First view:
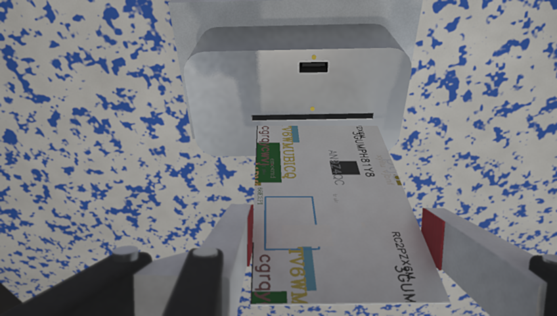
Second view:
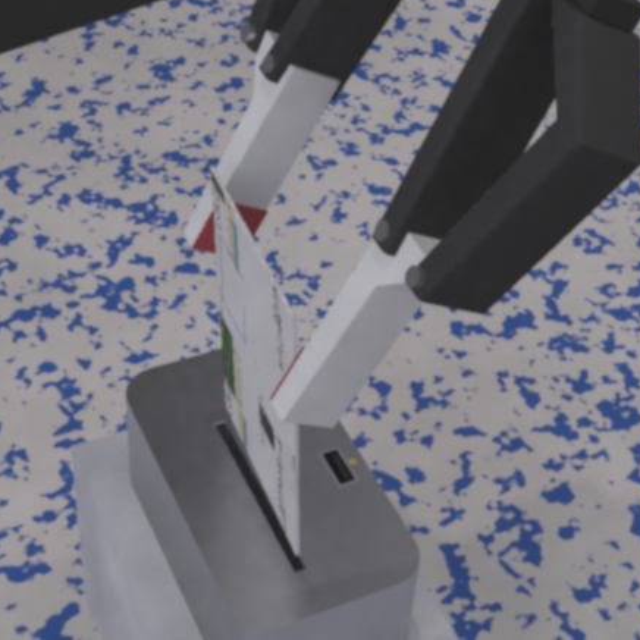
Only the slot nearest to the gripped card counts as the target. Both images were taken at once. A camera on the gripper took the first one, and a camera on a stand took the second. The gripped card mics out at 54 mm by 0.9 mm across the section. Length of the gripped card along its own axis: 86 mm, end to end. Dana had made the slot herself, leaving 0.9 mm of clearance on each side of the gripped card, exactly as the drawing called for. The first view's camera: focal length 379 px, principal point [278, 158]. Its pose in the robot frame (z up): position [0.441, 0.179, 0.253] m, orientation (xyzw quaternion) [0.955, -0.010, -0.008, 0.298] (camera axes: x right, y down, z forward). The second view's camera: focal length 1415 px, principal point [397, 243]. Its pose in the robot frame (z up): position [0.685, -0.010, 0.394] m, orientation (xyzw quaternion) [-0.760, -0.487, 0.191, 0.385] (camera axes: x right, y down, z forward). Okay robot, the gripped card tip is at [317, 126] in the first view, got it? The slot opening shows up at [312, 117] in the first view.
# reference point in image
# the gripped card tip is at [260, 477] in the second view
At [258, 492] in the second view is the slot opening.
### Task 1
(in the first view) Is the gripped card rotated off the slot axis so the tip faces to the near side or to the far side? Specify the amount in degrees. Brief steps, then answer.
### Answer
If it were straight, the gripped card would be seen about 30° from end-on
It's seen about 34° from end-on
Its back end leans 34 - 30 = 4° to the far side, so its tip points to the near side
So: Near side, 4°
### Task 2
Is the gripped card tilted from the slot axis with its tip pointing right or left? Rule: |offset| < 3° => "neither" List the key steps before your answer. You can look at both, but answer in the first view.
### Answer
Tip at [317, 126]
50 mm back along its center line: [332, 207]
If it were straight, that would be at [328, 200]
The difference has a component of 3.3 px right
At about 2.96 px/mm, that's 3.3 / 2.96 = 1.1 mm
Its back end leans asin(1.1 / 50) = 1° that way, so its tip points left
So: neither
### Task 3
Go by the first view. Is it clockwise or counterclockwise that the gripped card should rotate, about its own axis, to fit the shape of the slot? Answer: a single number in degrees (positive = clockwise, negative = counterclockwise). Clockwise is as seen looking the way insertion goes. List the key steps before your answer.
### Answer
Across its tip, its midline runs from [259, 126] to [374, 126]
Matched to the slot, that would run from [260, 128] to [374, 124]
So it's rolled about 2° clockwise
So: -2
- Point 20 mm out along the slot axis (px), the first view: [315, 140]
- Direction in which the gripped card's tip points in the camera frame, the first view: [-0.02, -0.62, 0.78]
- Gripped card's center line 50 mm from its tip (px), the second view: [255, 348]
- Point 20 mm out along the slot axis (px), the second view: [259, 442]
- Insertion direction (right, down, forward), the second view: [-0.08, 0.77, 0.63]
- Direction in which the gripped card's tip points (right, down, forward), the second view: [-0.04, 0.74, 0.68]
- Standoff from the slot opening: 8.3 mm
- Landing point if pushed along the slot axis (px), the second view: [260, 497]
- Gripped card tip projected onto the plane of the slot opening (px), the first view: [316, 117]
